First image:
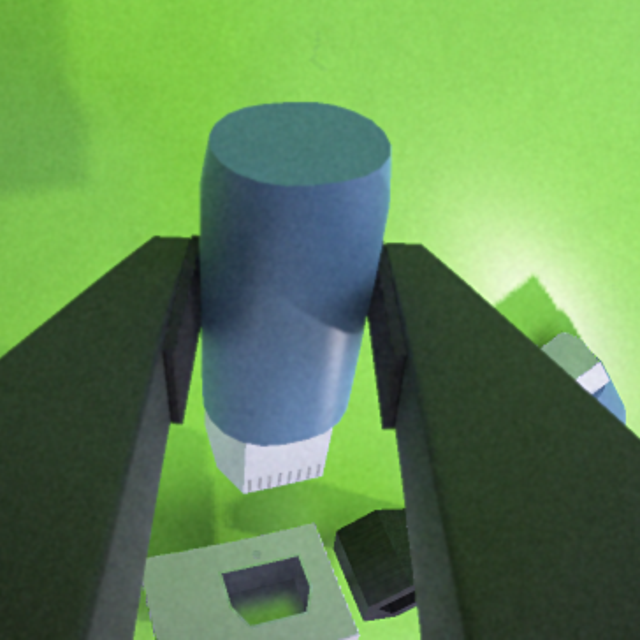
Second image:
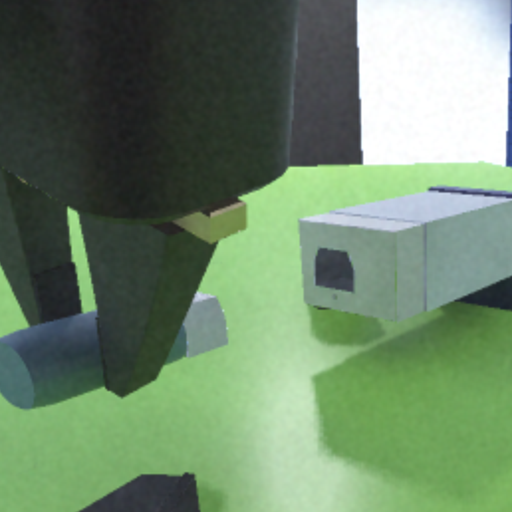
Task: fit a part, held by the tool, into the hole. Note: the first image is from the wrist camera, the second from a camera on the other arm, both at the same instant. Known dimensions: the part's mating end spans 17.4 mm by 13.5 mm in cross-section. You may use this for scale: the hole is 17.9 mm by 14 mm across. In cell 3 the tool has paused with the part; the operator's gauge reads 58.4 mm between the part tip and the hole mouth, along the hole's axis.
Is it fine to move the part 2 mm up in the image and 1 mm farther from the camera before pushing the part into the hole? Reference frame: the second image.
Yes. It's already straight, so go ahead.
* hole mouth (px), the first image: [269, 591]
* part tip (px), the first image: [270, 450]
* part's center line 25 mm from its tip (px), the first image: [280, 343]
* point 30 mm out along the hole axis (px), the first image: [276, 535]
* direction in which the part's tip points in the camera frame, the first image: [-0.08, 0.84, 0.54]
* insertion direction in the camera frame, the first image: [-0.08, 0.83, 0.55]
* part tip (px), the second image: [205, 315]
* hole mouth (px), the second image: [333, 269]
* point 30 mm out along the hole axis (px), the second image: [271, 287]
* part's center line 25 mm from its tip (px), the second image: [128, 339]
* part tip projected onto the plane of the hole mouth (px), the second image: [338, 274]
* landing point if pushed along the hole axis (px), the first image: [258, 587]
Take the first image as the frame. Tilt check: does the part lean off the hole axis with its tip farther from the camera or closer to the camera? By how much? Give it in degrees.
0.1 deg closer
